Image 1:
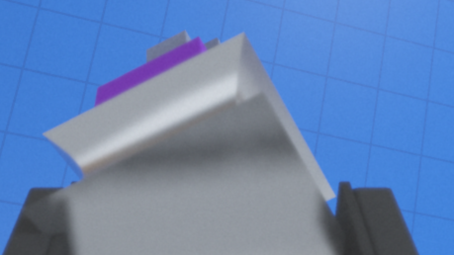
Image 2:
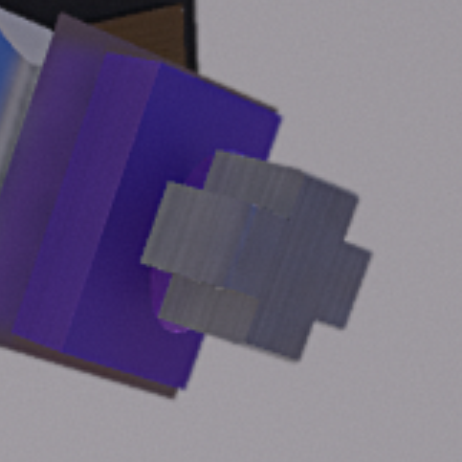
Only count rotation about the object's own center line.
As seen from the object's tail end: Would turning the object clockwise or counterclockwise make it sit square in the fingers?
Clockwise

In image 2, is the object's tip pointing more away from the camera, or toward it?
Toward

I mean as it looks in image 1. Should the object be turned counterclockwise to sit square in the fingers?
No
